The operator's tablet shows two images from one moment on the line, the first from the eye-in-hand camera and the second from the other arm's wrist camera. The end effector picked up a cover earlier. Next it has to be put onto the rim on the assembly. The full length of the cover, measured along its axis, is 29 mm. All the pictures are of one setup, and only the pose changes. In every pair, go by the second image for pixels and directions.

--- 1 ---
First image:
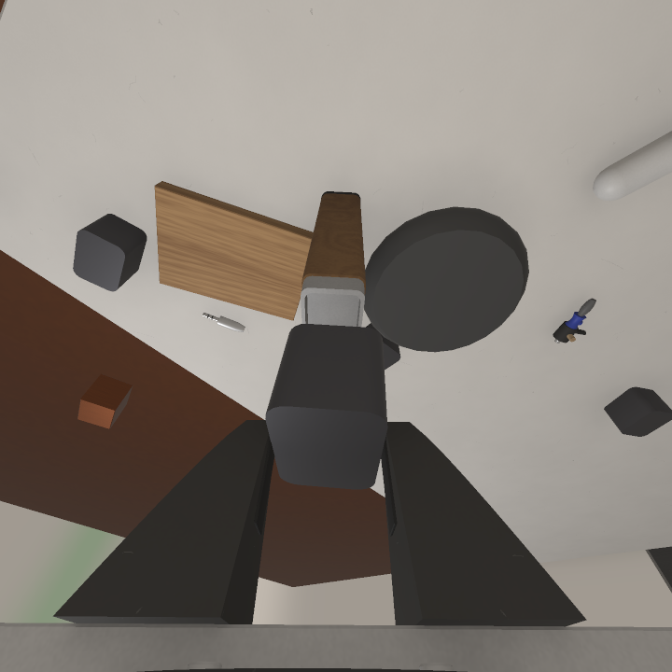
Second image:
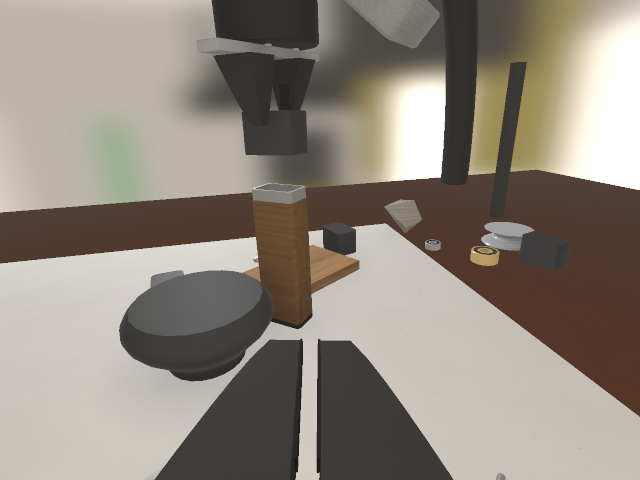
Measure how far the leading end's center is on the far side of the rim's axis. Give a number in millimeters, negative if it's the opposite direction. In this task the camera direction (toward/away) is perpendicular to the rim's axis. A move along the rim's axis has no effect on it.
-3.2
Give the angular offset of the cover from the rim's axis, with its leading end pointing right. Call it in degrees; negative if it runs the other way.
0
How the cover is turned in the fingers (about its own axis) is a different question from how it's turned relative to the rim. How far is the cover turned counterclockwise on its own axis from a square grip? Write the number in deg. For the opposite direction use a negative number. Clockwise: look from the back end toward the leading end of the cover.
0

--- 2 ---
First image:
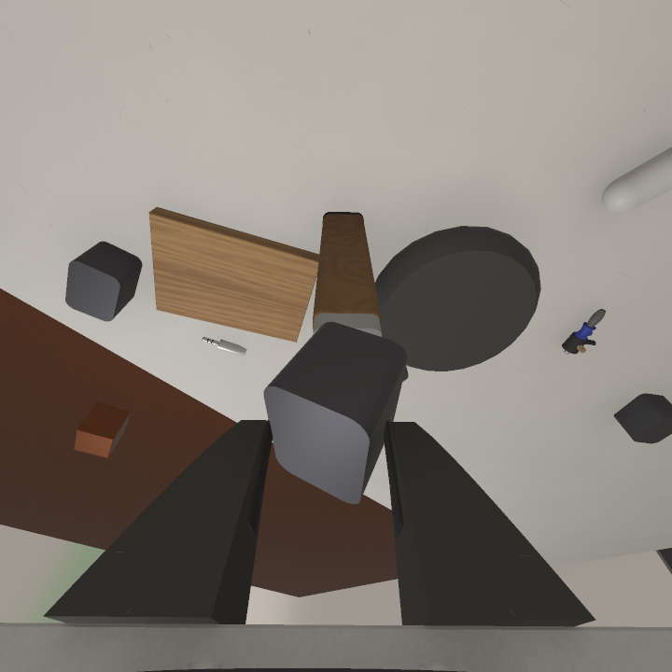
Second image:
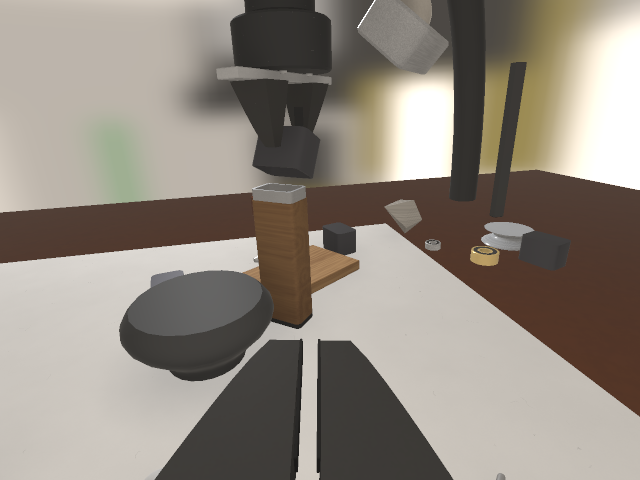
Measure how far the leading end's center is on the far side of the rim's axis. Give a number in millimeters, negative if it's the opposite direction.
-7.1
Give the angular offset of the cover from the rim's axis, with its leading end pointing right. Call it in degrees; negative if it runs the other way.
-15
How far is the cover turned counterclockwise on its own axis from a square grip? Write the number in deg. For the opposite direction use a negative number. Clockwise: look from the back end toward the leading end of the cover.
0

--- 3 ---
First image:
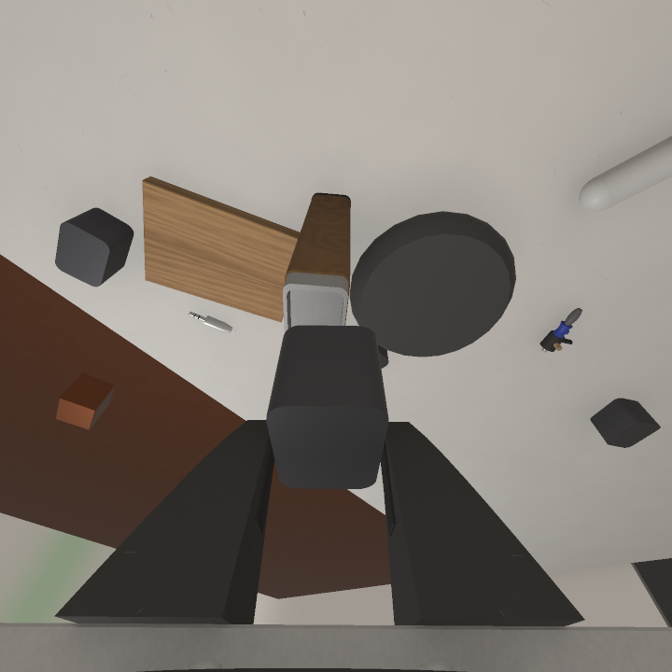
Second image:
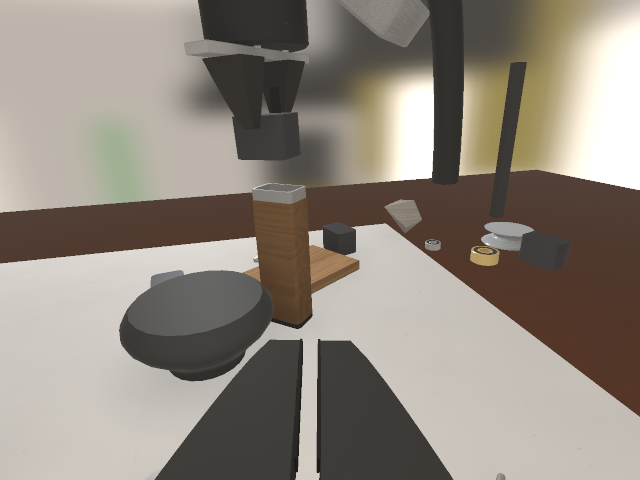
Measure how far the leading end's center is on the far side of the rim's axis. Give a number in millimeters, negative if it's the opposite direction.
-5.9
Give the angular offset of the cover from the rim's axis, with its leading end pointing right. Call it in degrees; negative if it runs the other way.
+2
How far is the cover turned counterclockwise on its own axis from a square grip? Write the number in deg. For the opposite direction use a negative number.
0

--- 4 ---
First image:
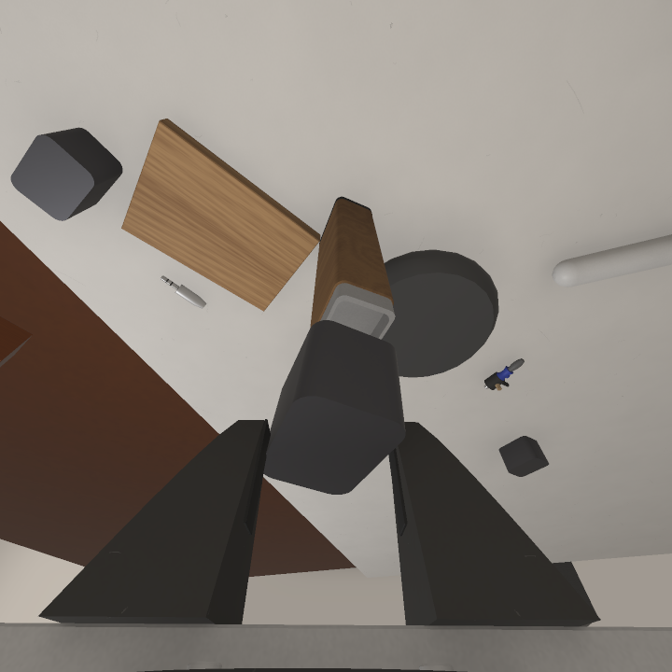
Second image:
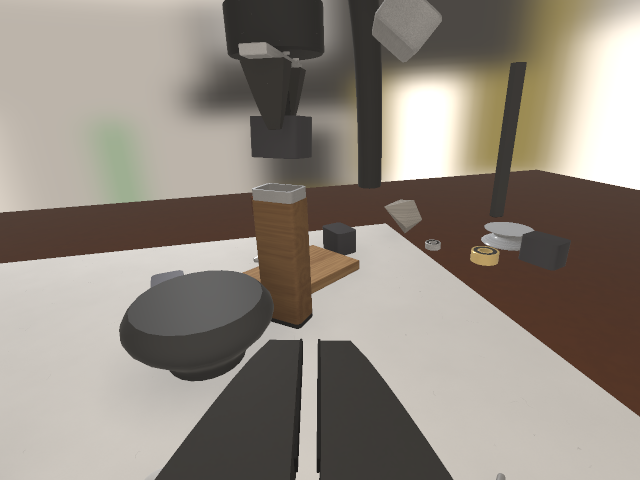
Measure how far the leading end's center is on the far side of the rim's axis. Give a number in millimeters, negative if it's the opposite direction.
+5.0
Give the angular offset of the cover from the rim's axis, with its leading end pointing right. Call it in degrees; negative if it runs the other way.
-3
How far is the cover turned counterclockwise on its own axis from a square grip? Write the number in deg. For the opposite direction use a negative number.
-22

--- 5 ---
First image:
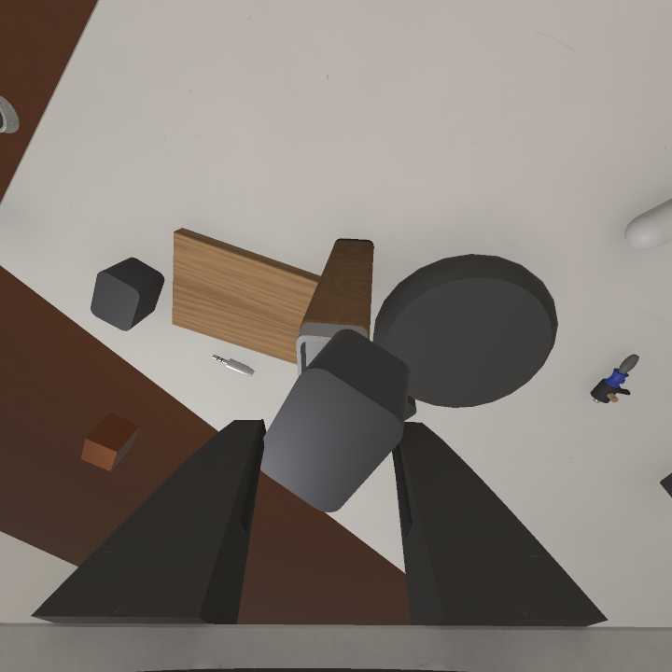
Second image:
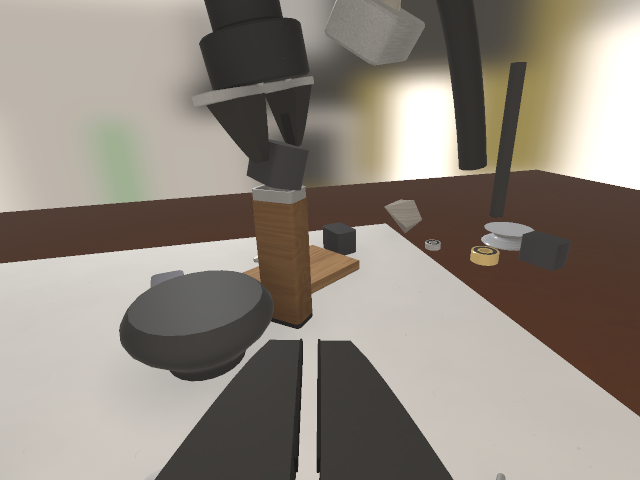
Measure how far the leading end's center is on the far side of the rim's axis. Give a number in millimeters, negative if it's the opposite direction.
-5.8
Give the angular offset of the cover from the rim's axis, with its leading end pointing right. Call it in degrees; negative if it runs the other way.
-15
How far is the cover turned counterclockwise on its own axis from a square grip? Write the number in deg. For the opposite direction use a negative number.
-28

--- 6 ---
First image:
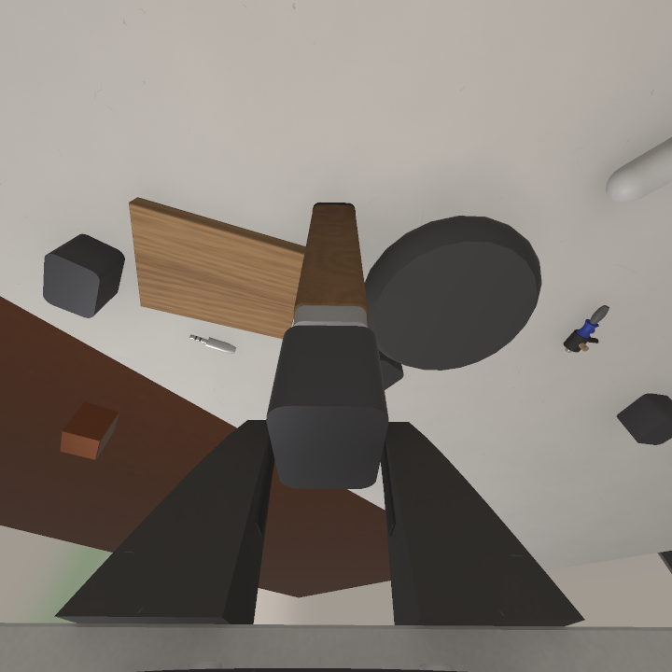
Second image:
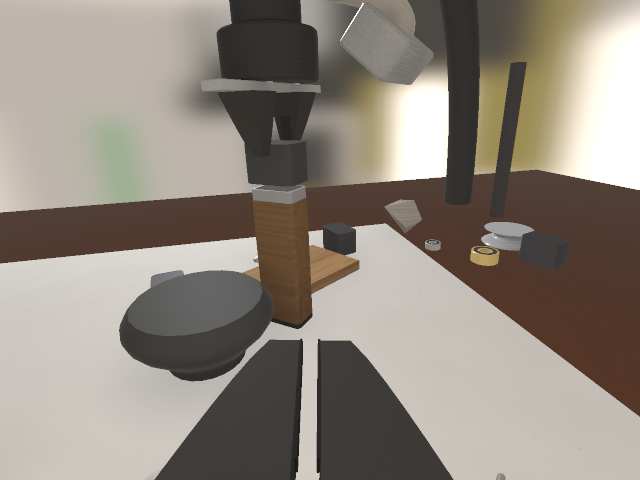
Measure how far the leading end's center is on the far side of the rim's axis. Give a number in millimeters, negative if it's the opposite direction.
0.0
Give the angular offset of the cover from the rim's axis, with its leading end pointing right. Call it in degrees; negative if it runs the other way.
0
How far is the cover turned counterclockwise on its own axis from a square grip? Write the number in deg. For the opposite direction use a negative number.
0
